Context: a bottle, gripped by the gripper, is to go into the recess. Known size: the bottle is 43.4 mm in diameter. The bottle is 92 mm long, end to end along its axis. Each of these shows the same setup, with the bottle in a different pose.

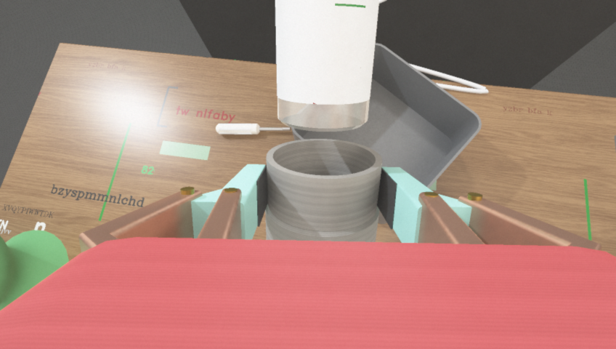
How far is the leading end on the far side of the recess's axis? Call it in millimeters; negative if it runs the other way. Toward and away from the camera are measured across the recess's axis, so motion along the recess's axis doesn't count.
2.3
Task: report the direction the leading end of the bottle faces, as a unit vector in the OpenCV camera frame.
[-0.02, 0.92, 0.38]

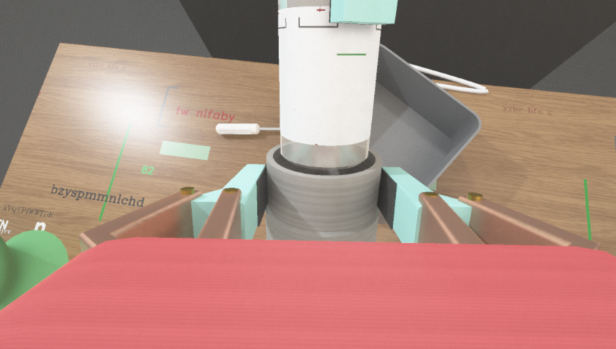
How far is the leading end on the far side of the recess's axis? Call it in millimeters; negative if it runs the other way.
0.0
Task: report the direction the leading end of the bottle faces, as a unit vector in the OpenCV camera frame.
[-0.02, 0.92, 0.38]

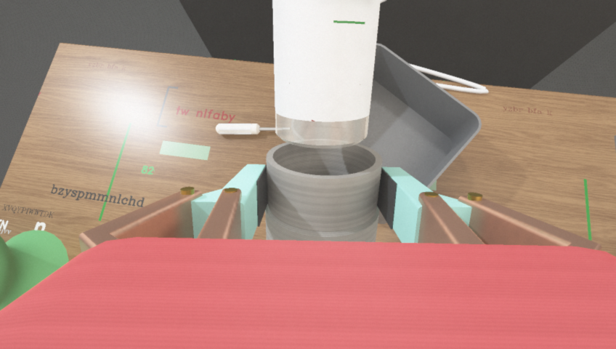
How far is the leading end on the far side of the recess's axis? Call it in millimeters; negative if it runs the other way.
-2.9
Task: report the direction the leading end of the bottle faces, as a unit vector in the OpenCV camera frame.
[-0.02, 0.92, 0.38]

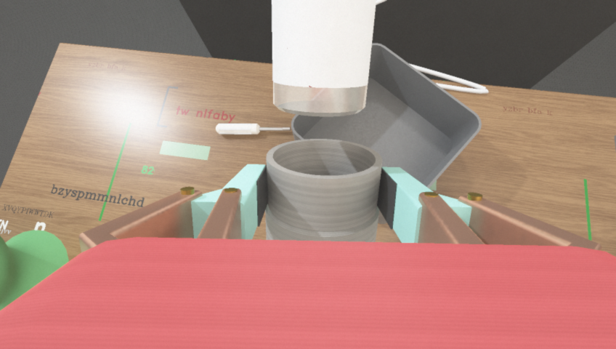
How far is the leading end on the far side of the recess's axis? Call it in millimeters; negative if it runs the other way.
1.3
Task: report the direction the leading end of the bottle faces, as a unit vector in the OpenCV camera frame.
[-0.03, 0.93, 0.38]

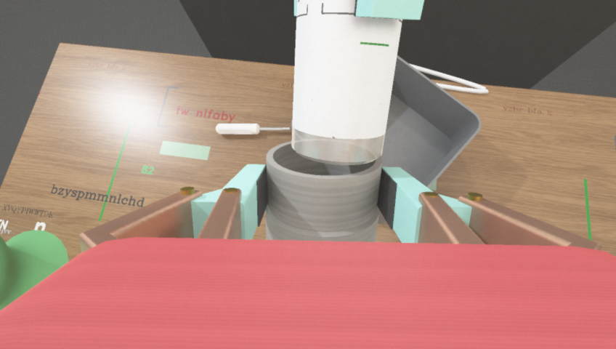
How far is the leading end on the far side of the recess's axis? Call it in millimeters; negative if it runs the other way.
-3.7
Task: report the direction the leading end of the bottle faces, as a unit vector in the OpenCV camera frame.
[-0.06, 0.94, 0.35]

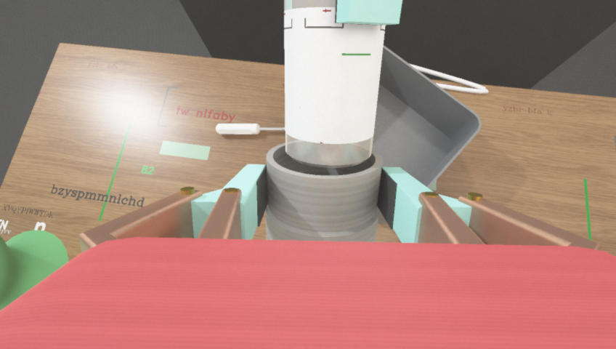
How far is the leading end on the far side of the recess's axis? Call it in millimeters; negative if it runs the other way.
2.8
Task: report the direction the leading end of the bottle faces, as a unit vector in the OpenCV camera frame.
[-0.02, 0.92, 0.38]

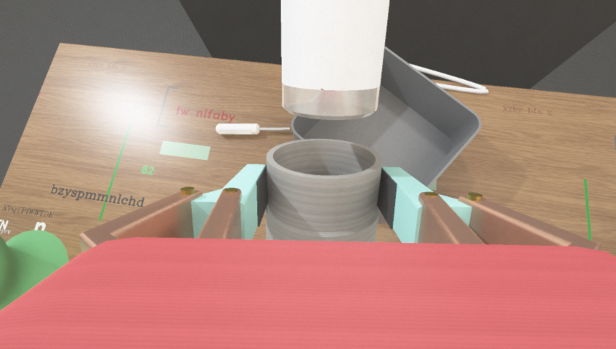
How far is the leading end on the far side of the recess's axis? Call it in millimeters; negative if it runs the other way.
-3.2
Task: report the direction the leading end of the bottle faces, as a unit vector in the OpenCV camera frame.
[-0.02, 0.92, 0.39]

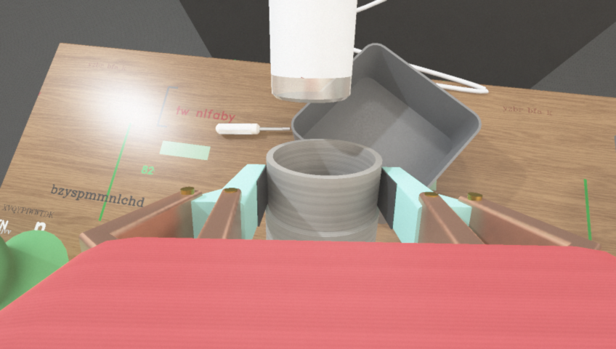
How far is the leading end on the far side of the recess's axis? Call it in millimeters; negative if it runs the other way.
27.5
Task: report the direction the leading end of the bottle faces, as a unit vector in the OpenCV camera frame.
[-0.02, 0.92, 0.38]
